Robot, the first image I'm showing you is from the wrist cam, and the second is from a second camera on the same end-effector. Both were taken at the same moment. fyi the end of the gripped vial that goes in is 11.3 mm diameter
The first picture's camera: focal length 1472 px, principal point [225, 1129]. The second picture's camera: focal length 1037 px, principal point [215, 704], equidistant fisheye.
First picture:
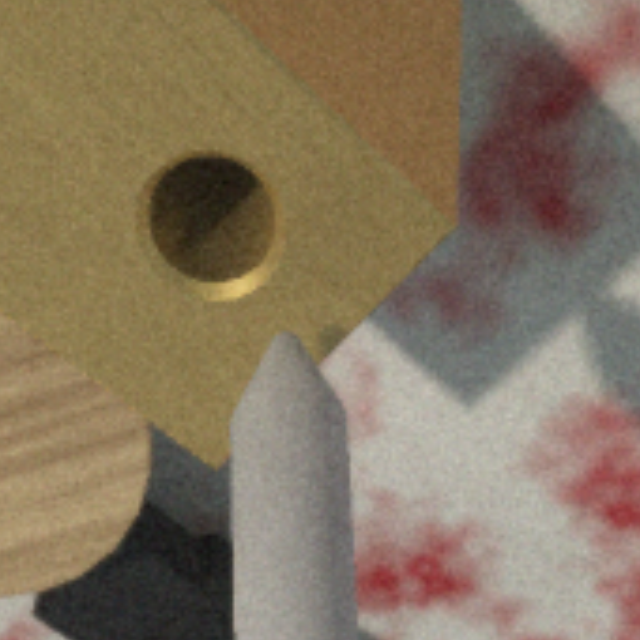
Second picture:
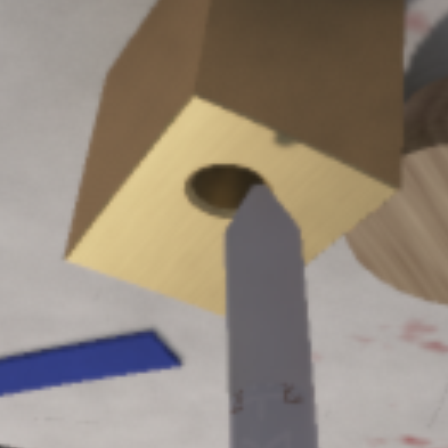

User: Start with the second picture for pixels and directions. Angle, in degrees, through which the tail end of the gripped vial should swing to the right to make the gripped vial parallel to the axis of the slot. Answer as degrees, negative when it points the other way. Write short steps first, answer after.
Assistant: Tip at [259, 190]
30 mm back along its center line: [268, 340]
If it were straight, that would be at [240, 353]
The difference has a component of 25.3 px to the right
At about 7.28 px/mm, that's 25.3 / 7.28 = 3.5 mm
Its tail end leans asin(3.5 / 30) = 7° that way, so its tip points to the left
Final answer: -7
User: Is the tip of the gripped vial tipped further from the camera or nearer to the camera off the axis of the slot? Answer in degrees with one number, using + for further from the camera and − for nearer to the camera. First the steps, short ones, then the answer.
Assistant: If it were straight, the gripped vial would be seen about 51° from end-on
It's seen about 44° from end-on
Its tail end leans 51 - 44 = 7° nearer to the camera, so its tip points further from the camera
Final answer: 7
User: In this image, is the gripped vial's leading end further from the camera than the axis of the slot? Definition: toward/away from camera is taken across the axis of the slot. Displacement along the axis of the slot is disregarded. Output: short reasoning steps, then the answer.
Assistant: The second picture: tip at [259, 190], slot at [228, 192]
The first picture: tip at [285, 343], slot at [210, 229]
Let g be the gap along the axis, d the offset away from the second picture's camera, and s the offset to the right in the second picture
s ≈ 4.8 mm
In the second picture it looks -0.9 mm out along the axis: 0.78 g + 0.63 d - 0.01 s = -0.9
In the first picture it looks 8.8 mm across the axis (right is positive): -1.0 d - 0.09 s = 8.8
Solving: g = 6.4 mm, d = -9.2 mm
Final answer: no
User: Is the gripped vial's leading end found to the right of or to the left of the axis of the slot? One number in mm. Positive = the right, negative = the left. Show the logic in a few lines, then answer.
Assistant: Tip at [259, 190], slot at [228, 192]
Gap along the axis ≈ 6.5 mm
Pushed straight in, it lands at [263, 159]
Its miss has a component of 30.5 px to the right
Scale that way ≈ 6.31 px/mm
Offset = 30.5 / 6.31 = 4.8 mm
Final answer: 4.8
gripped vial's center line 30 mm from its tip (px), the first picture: [295, 599]
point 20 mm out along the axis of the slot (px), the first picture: [191, 367]
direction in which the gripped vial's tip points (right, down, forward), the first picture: [-0.02, -0.95, 0.31]
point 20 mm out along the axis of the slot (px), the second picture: [215, 290]
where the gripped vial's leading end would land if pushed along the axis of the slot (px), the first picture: [290, 300]
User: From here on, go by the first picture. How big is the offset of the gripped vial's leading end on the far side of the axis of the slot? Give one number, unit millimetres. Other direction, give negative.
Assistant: 6.1
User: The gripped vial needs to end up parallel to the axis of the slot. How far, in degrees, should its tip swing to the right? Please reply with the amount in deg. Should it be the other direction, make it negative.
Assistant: 6
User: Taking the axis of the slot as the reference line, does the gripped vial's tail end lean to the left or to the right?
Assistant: right
